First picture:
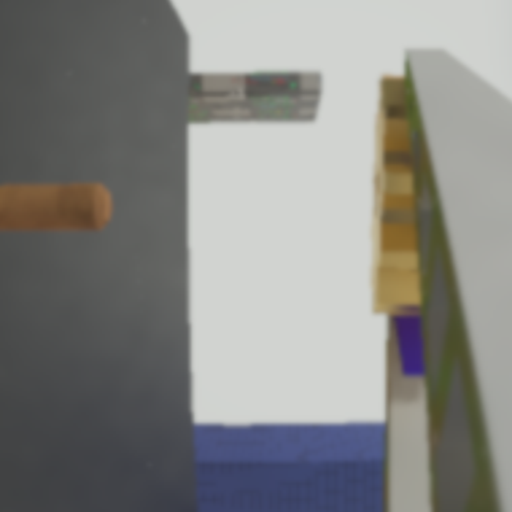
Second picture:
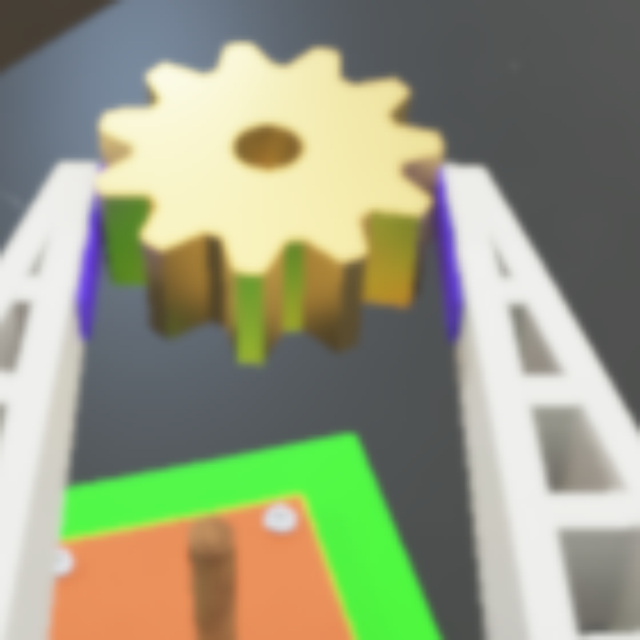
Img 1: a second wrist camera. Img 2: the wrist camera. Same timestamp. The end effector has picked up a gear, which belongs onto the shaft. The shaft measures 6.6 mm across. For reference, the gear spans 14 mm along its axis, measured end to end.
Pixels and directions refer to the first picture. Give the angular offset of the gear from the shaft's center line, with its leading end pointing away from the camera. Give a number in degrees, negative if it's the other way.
4

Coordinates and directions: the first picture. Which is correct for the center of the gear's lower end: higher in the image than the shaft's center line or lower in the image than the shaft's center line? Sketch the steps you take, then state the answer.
Leading end at (376, 194), shaft at (107, 206)
Gap along the axis ≈ 39.6 mm
Pushed straight on, it lands at (129, 197)
Its miss has a component of 9.1 px toward the top of the picture
Scale that way ≈ 6.63 px/mm
Offset = 9.1 / 6.63 = 1.4 mm
Answer: higher

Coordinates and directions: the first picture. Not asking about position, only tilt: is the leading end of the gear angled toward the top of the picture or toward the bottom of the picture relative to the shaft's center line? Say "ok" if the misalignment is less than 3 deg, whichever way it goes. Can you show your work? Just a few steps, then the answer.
Leading end at (376, 194)
10 mm back along its center line: (438, 196)
If it were straight, that would be at (438, 194)
The difference has a component of 2.6 px toward the bottom of the picture
At about 6.23 px/mm, that's 2.6 / 6.23 = 0.4 mm
Its back end leans asin(0.4 / 10) = 2° that way, so its leading end points toward the top of the picture
Answer: ok

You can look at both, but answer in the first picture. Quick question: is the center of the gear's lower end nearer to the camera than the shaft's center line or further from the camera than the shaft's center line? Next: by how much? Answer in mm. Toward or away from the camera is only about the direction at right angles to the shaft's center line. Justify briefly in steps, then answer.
The first picture: leading end at (376, 194), shaft at (107, 206)
The second picture: leading end at (267, 239), shaft at (211, 530)
Let g be the gap along the axis, d the offset away from the first picture's camera, and s the offset downward in the first picture
s ≈ -1.4 mm
In the first picture it looks 42.0 mm out along the axis: 0.97 g + 0.24 d = 42.0
In the second picture it looks 8.1 mm across the axis (right is positive): 0.62 d + 0.79 s = 8.1
Solving: g = 39.6 mm, d = 14.8 mm
Answer: further, 14.8 mm
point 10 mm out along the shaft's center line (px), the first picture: (177, 205)
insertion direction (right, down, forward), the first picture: [-1.00, 0.01, -0.04]
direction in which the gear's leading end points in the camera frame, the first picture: [-1.00, -0.03, 0.02]
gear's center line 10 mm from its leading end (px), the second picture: (267, 176)
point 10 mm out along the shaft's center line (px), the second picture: (208, 483)
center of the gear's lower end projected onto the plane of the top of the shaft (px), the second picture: (266, 454)

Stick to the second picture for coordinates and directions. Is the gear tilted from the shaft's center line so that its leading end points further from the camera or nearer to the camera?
further

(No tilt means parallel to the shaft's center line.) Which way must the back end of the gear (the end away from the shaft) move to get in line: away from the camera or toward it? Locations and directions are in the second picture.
Away from the camera

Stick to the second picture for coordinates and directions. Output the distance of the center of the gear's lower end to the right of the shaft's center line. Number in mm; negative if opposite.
7.7

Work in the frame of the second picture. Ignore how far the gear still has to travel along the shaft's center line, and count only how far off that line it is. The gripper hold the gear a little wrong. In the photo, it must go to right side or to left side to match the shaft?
Left side
